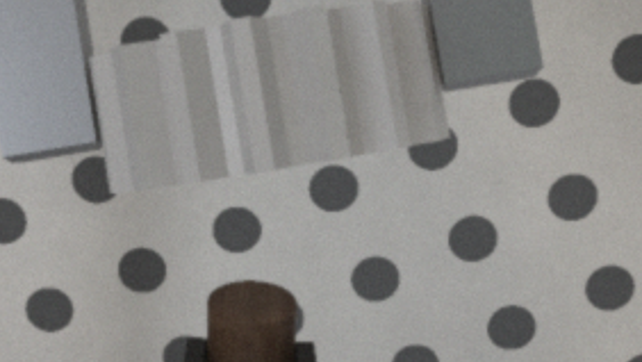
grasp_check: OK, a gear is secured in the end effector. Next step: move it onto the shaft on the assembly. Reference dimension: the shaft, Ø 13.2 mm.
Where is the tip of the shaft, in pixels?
[252, 301]

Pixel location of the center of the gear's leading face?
[278, 165]

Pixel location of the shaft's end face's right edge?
[297, 303]

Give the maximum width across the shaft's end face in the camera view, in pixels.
89

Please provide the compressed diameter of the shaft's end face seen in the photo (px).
44

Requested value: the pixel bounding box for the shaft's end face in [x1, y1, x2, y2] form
[207, 280, 296, 324]

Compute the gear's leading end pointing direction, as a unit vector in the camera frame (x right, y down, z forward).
[0.16, 0.98, -0.06]

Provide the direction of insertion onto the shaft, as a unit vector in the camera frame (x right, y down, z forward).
[-0.02, 0.95, 0.31]

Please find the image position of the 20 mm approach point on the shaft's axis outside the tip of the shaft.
[256, 175]

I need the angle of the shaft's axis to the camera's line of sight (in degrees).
61

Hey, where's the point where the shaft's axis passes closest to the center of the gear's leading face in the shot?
[256, 167]

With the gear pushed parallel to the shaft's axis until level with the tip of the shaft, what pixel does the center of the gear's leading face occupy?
[273, 298]

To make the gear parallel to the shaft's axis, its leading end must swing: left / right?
left

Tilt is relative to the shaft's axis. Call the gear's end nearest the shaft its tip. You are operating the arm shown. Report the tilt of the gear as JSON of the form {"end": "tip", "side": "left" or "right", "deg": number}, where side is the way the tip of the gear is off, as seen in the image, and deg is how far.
{"end": "tip", "side": "right", "deg": 12}

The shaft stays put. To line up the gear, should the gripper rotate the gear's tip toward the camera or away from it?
Rotate the tip 21° away from the camera.

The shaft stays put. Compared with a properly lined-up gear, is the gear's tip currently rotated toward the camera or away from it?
The tip is rotated 21° toward the camera.

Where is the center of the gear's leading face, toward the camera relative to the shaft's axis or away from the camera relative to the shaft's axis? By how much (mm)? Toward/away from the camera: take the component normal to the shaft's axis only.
1 mm away
